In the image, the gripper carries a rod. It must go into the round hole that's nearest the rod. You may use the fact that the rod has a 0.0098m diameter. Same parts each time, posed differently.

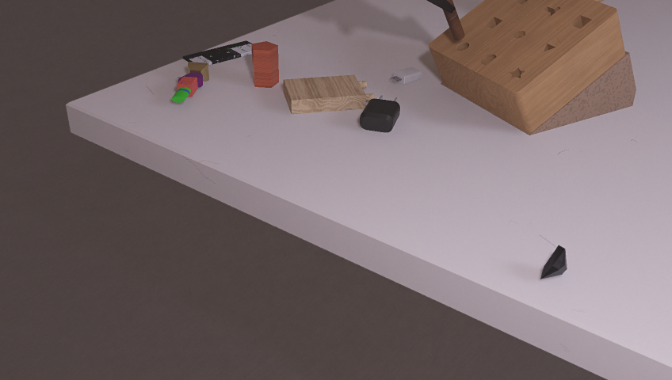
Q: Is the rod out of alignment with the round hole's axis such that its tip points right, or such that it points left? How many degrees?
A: 0°
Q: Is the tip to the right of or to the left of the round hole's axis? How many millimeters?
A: 0 mm
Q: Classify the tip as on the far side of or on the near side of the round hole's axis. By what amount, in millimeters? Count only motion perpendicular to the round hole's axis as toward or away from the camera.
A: 0 mm
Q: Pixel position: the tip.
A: (459, 36)
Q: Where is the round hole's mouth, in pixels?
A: (462, 46)

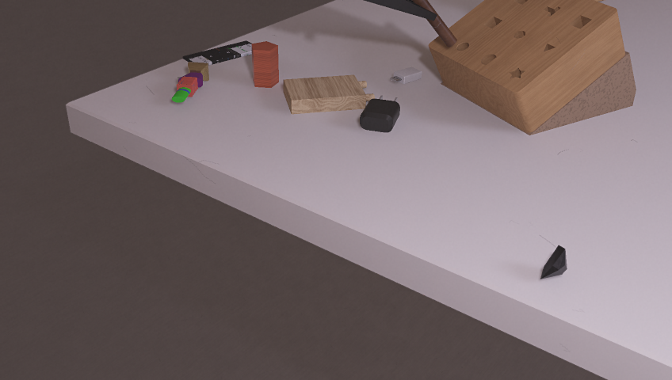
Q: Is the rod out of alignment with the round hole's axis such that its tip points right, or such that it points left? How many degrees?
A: 15° right
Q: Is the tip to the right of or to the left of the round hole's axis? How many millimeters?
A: 7 mm left
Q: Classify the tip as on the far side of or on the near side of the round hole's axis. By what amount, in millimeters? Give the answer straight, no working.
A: 1 mm to the near side
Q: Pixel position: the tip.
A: (452, 43)
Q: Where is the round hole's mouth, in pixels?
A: (462, 46)

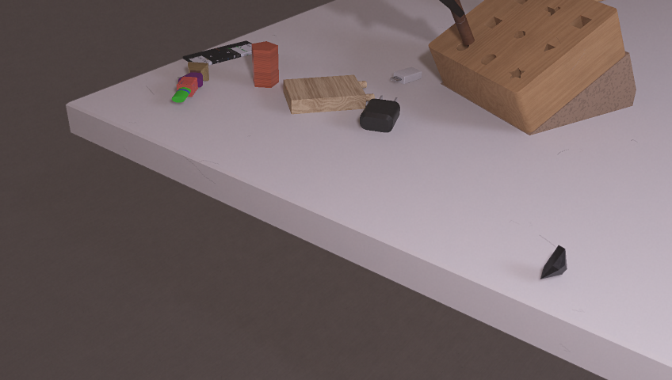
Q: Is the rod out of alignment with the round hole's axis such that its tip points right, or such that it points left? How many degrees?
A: 1° right
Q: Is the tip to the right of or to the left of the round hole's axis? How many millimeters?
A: 6 mm right
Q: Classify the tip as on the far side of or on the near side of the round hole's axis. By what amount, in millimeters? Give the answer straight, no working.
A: 1 mm to the far side
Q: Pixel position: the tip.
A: (468, 41)
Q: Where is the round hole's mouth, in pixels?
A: (462, 46)

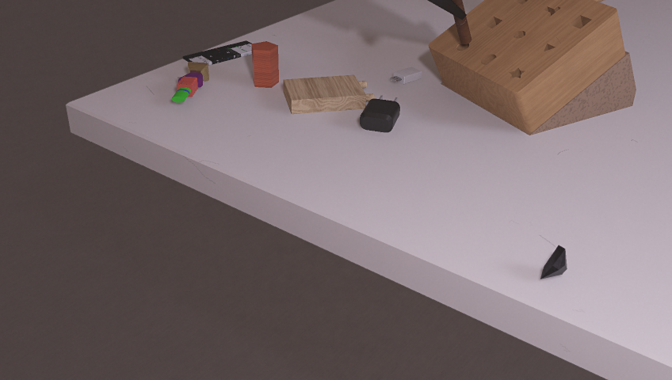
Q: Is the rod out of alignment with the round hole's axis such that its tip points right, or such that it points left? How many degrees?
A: 4° left
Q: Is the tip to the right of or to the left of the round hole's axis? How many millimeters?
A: 4 mm right
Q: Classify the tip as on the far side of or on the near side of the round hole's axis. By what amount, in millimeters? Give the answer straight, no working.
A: 1 mm to the near side
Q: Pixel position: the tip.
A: (465, 40)
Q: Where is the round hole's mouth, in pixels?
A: (462, 46)

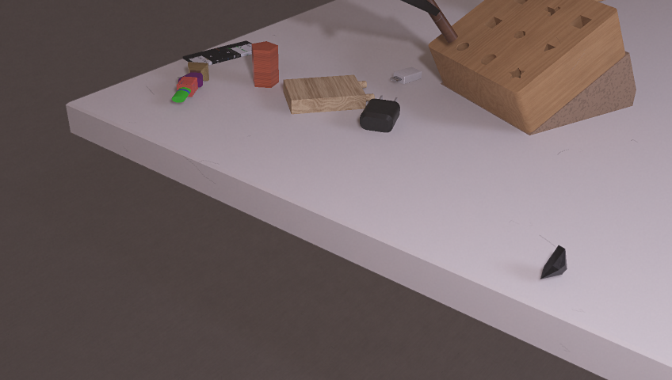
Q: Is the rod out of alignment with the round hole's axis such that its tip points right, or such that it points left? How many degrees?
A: 12° right
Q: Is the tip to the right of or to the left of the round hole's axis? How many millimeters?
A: 6 mm left
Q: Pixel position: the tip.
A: (452, 39)
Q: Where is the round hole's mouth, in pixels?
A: (462, 46)

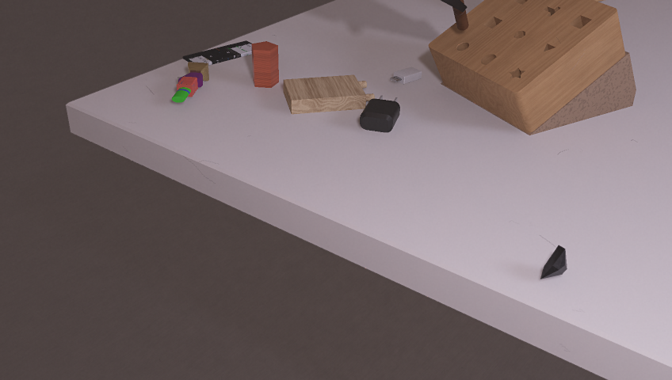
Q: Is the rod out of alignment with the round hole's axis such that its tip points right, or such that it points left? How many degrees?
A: 4° left
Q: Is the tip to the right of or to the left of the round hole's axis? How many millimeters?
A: 6 mm right
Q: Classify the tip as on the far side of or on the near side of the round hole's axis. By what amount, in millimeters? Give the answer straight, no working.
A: 9 mm to the far side
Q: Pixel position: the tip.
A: (462, 25)
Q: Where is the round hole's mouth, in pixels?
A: (462, 46)

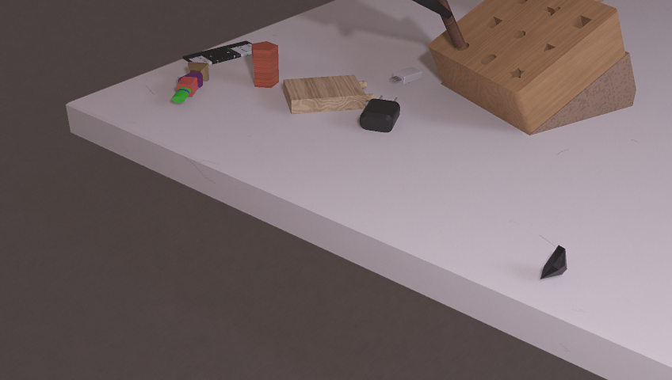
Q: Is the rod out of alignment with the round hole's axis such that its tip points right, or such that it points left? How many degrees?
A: 3° right
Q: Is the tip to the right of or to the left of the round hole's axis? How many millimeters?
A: 2 mm left
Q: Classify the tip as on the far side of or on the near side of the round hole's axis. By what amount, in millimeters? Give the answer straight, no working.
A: 1 mm to the near side
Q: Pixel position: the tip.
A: (459, 44)
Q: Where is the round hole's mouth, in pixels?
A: (462, 46)
